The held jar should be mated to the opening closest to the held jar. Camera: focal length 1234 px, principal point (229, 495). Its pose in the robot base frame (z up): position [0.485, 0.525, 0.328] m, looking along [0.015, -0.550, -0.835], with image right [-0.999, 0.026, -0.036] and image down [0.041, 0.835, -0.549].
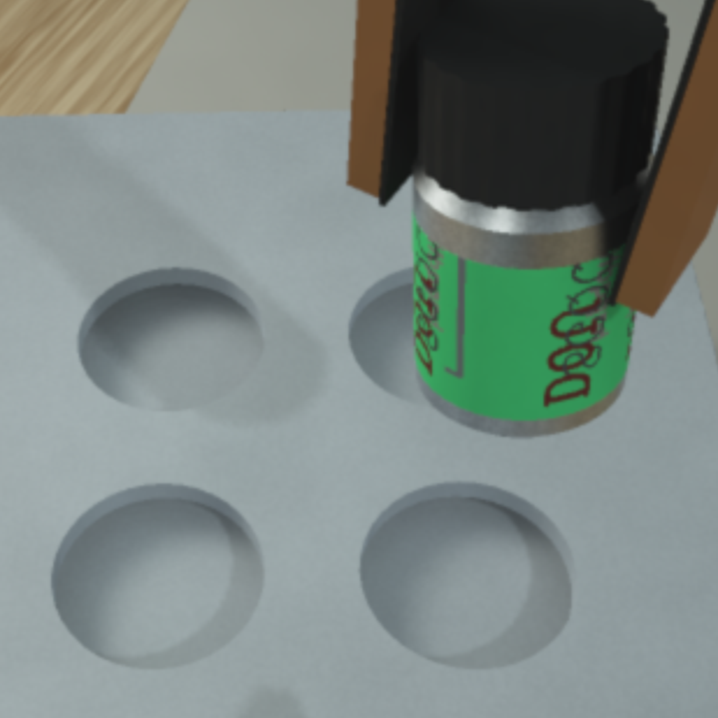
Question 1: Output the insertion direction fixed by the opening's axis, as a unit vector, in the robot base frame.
[0.00, 0.00, -1.00]

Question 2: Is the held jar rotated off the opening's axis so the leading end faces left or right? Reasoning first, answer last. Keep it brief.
Leading end at (518, 379)
30 mm back along its center line: (533, 146)
If it were straight, that would be at (568, 181)
The difference has a component of 43.5 px left
At about 10.58 px/mm, that's 43.5 / 10.58 = 4.1 mm
Its top leans asin(4.1 / 30) = 8° that way, so its leading end points right
=> Right

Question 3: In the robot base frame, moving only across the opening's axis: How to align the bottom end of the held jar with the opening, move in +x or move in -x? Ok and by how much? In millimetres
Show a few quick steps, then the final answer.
Move right ≈ -0.3 mm, along [-0.94, 0.33, 0.00]
Move away from the camera ≈ -0.9 mm, along [-0.33, -0.94, 0.00]
x: -0.3 × -0.94 + -0.9 × -0.33 = 0.6 mm
=> +x, 0.6 mm

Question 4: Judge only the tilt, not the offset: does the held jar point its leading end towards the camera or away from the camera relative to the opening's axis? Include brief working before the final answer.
Leading end at (518, 379)
30 mm back along its center line: (533, 146)
If it were straight, that would be at (568, 181)
The difference has a component of 33.3 px away from the camera
At about 7.12 px/mm, that's 33.3 / 7.12 = 4.7 mm
Its top leans asin(4.7 / 30) = 9° that way, so its leading end points towards the camera
=> Towards

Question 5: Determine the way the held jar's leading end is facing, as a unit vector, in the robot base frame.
[-0.08, 0.19, -0.98]

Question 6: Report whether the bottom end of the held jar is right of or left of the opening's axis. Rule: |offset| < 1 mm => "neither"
neither
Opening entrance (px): (467, 571)
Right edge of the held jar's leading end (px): (605, 390)
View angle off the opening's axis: 31°
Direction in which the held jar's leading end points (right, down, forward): [0.12, 0.70, 0.71]
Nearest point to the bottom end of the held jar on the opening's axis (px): (514, 385)
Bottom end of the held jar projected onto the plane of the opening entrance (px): (470, 566)
